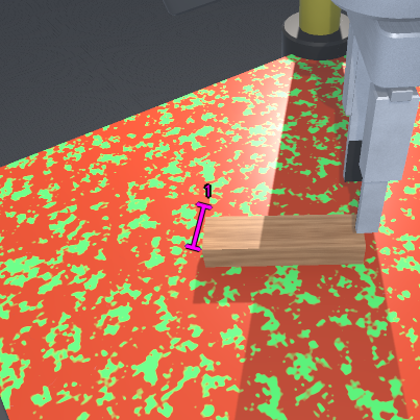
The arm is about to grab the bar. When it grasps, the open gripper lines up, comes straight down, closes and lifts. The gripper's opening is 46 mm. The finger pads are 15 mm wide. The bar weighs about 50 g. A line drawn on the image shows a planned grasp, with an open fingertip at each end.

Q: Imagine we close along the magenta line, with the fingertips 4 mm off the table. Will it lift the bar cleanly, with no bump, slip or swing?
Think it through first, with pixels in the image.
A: Open fingertips: [193, 247] and [204, 205]
Way in: clear.
Between the pads: nothing. They close 1 mm to the side of it.
Answer: No
